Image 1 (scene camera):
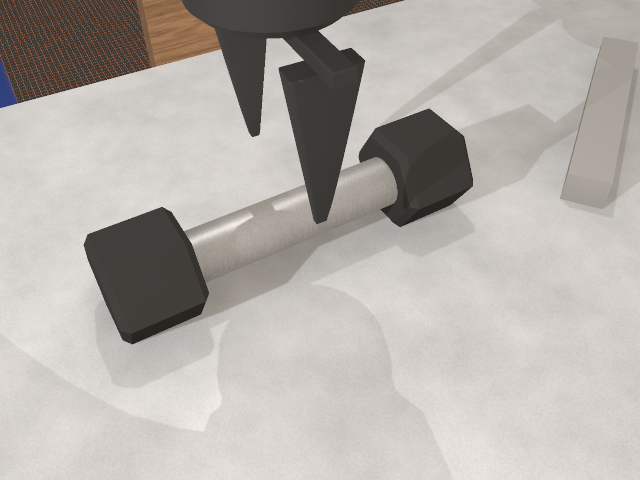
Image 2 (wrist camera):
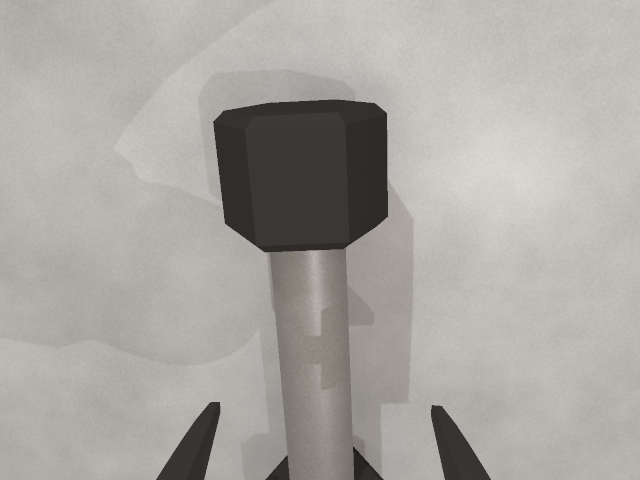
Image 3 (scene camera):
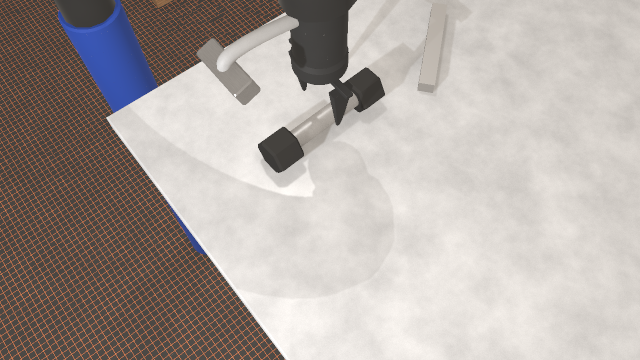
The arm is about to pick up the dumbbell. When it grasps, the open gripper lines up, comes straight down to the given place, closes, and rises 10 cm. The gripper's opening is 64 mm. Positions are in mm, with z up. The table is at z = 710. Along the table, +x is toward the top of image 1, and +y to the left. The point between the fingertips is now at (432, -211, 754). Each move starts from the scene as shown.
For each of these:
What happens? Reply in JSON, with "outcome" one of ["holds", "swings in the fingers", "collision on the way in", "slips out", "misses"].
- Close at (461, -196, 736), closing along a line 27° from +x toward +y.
{"outcome": "collision on the way in"}
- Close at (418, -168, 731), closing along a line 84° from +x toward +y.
{"outcome": "collision on the way in"}
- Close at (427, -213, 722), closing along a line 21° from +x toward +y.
{"outcome": "holds"}
